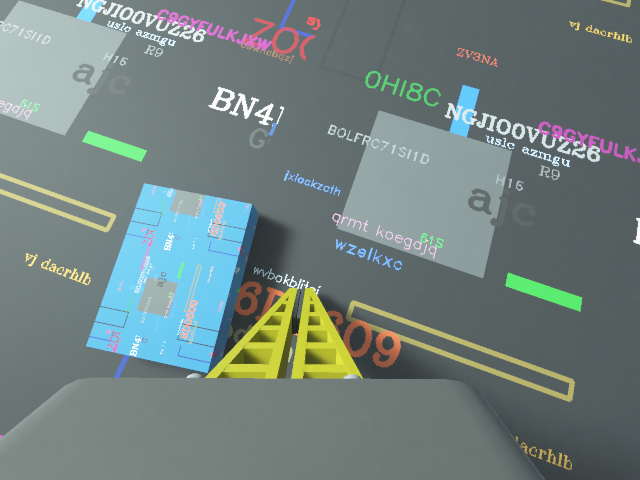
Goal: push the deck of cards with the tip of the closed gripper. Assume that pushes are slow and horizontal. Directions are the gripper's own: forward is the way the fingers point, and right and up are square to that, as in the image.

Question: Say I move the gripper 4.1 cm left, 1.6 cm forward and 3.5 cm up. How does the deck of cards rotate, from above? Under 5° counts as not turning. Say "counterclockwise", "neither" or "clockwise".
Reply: counterclockwise
